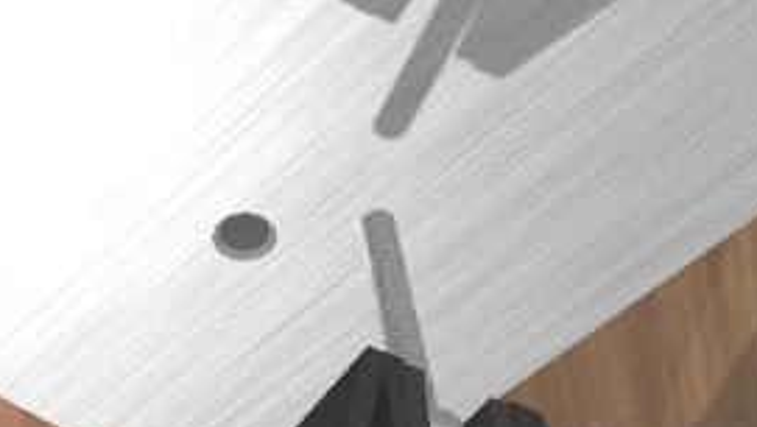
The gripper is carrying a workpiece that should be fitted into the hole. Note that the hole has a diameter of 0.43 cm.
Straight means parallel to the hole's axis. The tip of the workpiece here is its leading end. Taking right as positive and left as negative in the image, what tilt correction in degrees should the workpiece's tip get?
3°
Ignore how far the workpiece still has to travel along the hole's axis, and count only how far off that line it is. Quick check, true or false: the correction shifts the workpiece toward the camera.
False
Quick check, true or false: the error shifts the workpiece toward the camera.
True
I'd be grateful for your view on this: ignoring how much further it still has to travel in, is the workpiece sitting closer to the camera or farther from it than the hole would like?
closer
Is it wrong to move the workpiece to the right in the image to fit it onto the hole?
Yes
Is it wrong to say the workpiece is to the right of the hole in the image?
No
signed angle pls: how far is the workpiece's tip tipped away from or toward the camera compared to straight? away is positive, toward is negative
+3°
